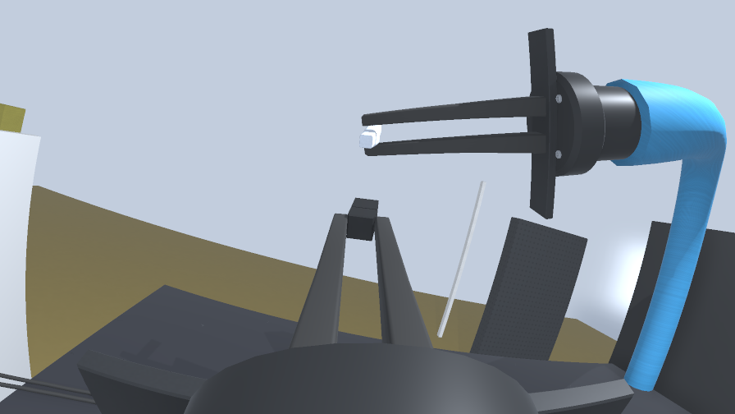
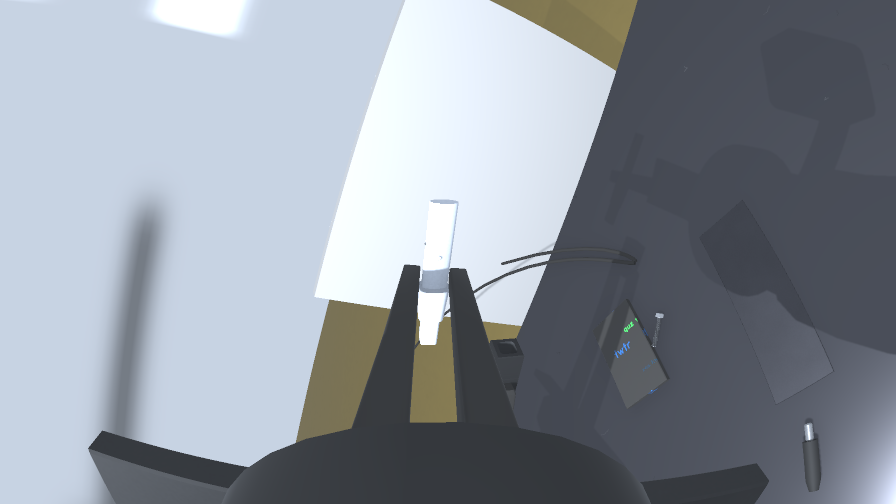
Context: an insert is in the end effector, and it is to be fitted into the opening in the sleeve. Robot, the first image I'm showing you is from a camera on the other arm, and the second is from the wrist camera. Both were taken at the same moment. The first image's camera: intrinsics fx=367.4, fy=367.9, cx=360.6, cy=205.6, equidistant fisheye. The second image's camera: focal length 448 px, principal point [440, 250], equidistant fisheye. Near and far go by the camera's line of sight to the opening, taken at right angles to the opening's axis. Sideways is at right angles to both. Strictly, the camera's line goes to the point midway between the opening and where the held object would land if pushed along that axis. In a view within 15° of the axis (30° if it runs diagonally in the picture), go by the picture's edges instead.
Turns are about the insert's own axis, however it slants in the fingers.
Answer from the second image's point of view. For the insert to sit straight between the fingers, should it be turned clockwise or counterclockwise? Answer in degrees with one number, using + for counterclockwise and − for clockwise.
-10

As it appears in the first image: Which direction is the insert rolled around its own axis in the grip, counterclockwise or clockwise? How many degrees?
10° clockwise

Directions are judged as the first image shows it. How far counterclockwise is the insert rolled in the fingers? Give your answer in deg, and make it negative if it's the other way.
-10

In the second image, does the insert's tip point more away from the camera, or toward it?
away

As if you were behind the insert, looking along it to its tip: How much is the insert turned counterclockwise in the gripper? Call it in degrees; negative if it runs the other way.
10
